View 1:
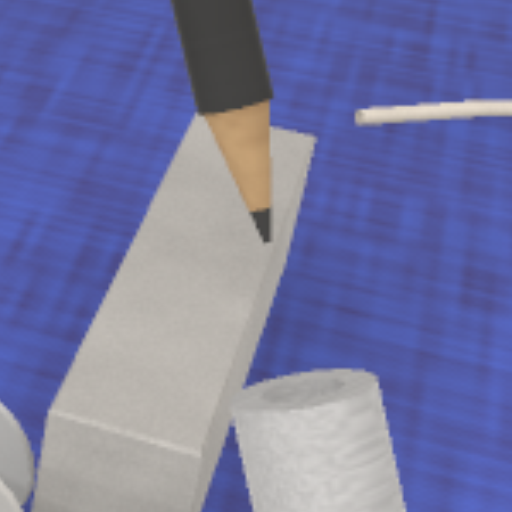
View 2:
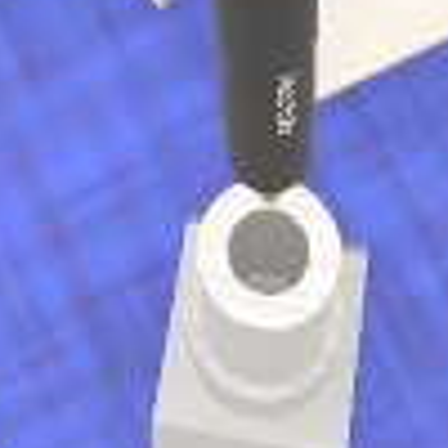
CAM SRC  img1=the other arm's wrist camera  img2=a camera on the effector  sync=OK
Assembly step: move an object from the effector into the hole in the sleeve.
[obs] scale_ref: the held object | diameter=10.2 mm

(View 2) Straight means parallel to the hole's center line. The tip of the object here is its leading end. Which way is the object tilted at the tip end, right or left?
Right
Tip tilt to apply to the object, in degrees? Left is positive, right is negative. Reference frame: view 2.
+2°
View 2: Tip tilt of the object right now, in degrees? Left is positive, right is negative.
-2°
